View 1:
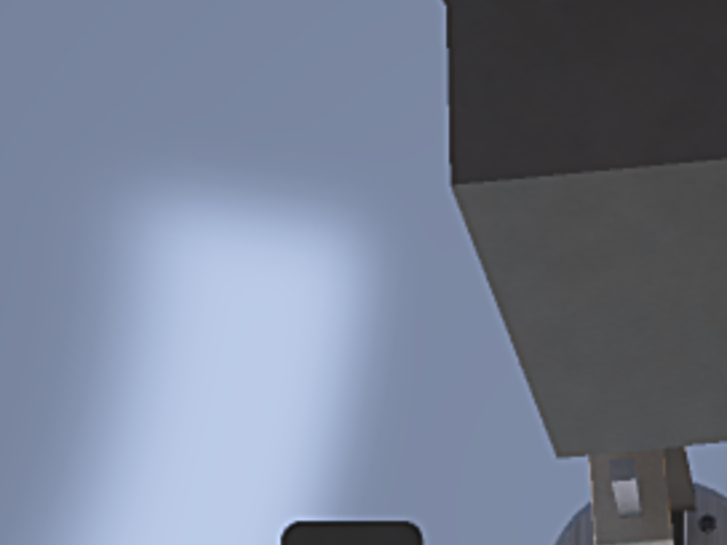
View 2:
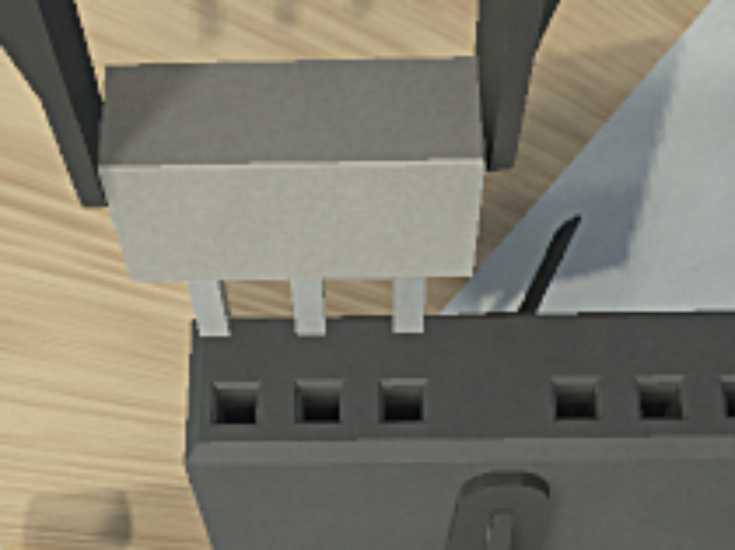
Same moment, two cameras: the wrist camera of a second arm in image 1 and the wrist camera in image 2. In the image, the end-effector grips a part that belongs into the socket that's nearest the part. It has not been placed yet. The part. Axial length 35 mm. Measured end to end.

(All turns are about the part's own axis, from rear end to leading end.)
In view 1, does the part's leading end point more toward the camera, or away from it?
toward

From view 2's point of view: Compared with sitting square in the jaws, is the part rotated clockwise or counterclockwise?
clockwise

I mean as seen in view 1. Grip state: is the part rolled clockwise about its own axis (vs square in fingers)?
no

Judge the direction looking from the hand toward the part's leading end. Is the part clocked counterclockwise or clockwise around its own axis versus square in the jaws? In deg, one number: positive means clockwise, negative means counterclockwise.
5
